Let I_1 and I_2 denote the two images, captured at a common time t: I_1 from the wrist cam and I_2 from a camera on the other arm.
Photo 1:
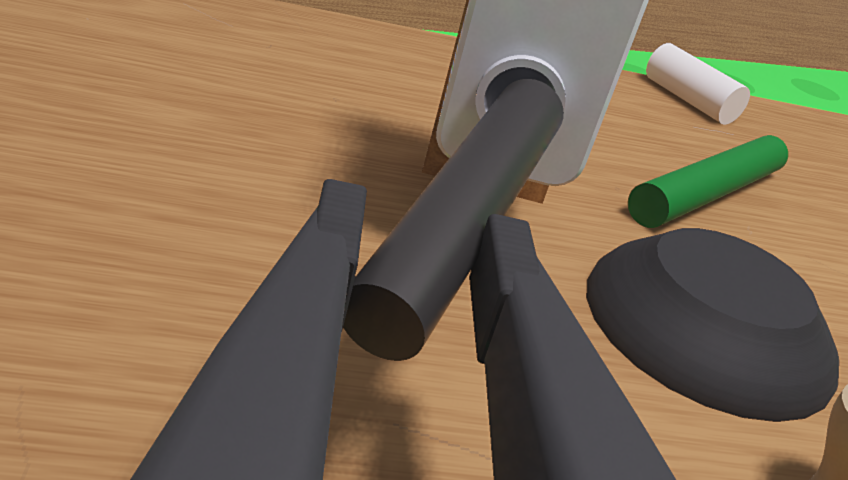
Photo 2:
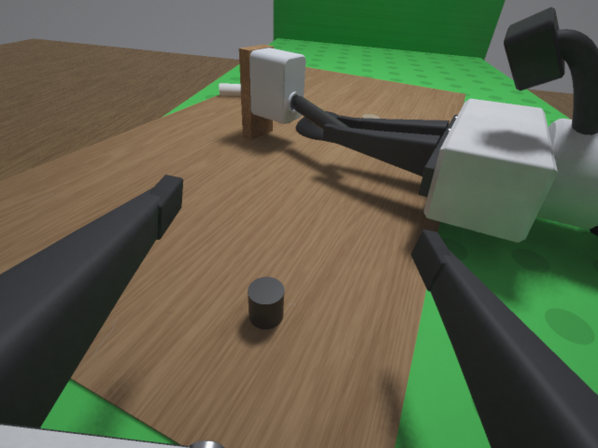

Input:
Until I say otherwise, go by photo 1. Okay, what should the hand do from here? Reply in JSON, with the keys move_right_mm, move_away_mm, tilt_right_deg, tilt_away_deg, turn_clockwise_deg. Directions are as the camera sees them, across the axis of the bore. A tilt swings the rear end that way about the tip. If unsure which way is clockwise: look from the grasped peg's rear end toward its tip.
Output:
{"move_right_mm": -2.3, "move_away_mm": -1.0, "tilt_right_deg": 17, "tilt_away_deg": -4, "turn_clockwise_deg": 0}
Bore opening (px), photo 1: (520, 101)
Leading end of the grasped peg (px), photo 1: (530, 110)
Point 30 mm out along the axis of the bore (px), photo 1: (517, 163)
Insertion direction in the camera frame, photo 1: [0.12, -0.53, 0.84]
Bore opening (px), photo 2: (294, 102)
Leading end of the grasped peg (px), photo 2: (298, 103)
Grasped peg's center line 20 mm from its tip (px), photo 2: (311, 112)
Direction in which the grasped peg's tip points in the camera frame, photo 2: [-0.62, -0.59, 0.51]
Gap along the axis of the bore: 2 mm
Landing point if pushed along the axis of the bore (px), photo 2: (296, 102)
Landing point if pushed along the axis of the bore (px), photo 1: (530, 106)
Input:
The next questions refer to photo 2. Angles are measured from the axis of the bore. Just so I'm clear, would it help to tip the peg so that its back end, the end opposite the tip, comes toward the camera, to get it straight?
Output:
No
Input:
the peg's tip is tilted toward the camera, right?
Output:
no
